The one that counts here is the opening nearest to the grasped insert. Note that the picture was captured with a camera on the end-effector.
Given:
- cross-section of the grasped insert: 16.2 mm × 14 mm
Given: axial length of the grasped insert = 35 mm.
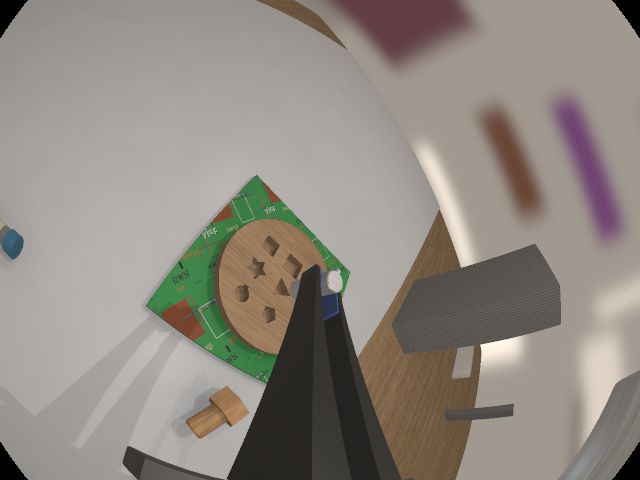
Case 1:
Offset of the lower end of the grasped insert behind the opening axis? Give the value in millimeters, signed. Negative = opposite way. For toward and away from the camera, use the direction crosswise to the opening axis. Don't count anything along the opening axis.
+3.1
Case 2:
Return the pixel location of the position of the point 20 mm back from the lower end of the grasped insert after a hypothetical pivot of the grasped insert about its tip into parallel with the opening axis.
(317, 285)
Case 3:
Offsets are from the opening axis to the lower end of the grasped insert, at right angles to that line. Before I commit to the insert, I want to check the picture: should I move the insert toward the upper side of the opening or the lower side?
Move it toward the upper side in the picture.
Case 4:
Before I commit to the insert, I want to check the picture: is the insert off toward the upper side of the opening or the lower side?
It's off toward the lower side in the picture.
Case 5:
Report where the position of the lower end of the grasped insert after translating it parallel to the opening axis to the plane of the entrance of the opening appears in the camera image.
(246, 301)
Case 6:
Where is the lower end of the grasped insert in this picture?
(296, 290)
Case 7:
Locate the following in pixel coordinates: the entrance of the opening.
(241, 293)
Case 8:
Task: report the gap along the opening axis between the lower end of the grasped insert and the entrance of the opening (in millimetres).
73.1
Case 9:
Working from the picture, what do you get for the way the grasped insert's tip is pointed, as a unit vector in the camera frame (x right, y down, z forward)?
[-0.71, 0.30, 0.64]
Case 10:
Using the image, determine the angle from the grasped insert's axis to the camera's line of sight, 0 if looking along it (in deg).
41
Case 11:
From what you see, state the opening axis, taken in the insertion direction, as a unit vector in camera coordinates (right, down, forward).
[-0.71, 0.30, 0.64]
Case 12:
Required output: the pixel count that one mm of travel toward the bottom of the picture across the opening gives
1.1
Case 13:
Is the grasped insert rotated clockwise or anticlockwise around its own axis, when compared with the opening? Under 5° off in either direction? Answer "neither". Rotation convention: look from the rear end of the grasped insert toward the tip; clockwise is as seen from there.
neither
